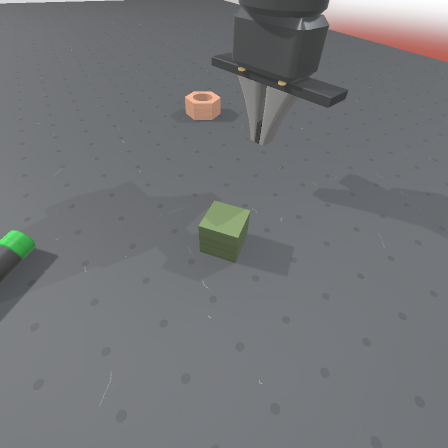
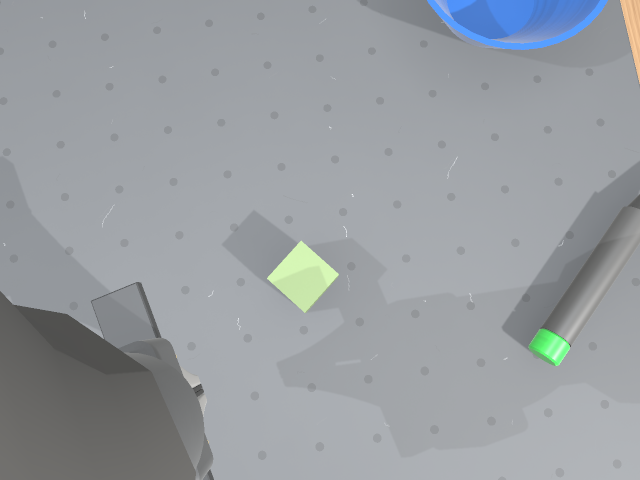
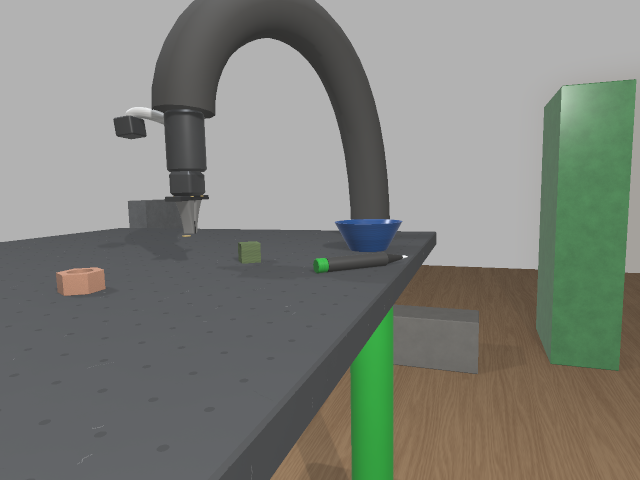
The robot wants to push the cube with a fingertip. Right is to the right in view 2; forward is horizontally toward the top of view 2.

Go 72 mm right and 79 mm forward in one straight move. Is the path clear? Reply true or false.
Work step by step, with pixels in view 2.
Path of the gripper's tip: [189, 393] to [343, 226]
Height above the table: 43 mm to 43 mm
Nothing is in the way.
Answer: true
